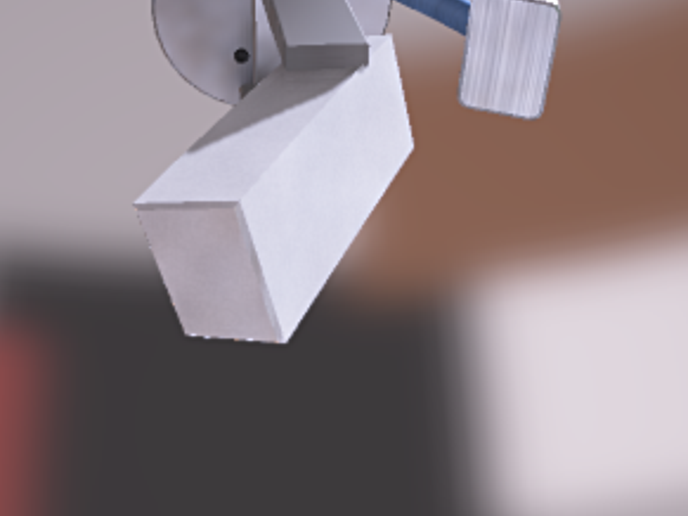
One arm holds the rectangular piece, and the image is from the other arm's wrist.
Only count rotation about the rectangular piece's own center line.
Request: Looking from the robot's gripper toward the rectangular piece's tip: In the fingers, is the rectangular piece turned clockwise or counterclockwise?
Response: Clockwise
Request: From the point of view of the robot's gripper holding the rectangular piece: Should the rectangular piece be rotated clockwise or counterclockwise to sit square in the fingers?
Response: Counterclockwise
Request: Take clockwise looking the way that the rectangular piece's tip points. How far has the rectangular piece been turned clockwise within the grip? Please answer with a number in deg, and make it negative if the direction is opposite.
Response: 16
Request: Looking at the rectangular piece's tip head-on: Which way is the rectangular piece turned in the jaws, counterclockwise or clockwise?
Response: Counterclockwise
